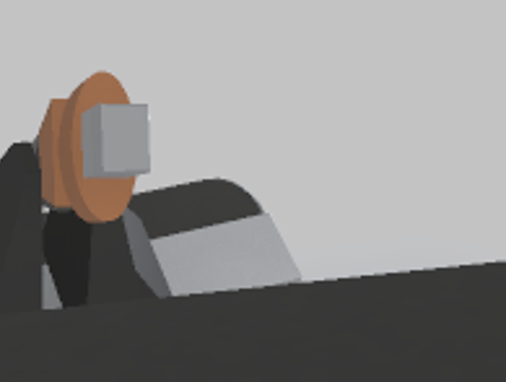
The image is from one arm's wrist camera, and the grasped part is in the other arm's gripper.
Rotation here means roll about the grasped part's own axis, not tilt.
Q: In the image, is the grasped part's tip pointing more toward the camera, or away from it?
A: toward
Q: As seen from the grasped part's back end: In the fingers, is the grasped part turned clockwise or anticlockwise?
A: anticlockwise
